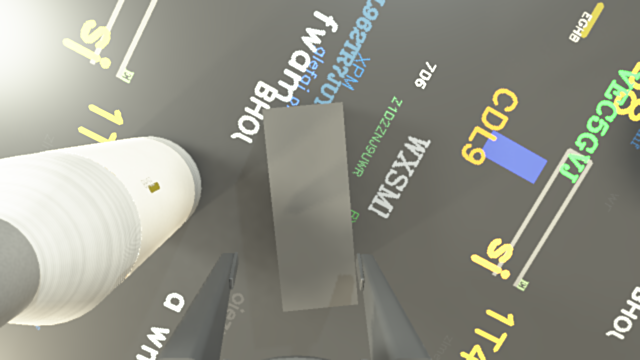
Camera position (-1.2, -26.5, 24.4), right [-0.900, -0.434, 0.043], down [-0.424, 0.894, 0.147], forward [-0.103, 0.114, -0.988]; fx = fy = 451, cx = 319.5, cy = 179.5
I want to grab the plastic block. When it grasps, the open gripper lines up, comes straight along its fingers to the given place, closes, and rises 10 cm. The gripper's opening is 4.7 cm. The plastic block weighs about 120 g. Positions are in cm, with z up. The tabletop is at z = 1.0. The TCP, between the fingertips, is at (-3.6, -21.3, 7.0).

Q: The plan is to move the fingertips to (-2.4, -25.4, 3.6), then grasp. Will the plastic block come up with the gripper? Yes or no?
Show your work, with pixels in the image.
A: Open fingertips: (261, 144) and (363, 146)
Their height above the table: 2.6 cm
Way in: clear.
The fingers overlap it by 2.2 cm from their tips.
Width at the pads: 3.3 cm
Once gripped, the pads press on it head-on.
Weight: about 120 g
Center of mass: (310, 200)
The pads can hold that.
Answer: Yes

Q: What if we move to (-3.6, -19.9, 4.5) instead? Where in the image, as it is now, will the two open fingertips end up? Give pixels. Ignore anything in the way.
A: (233, 265) and (336, 266)
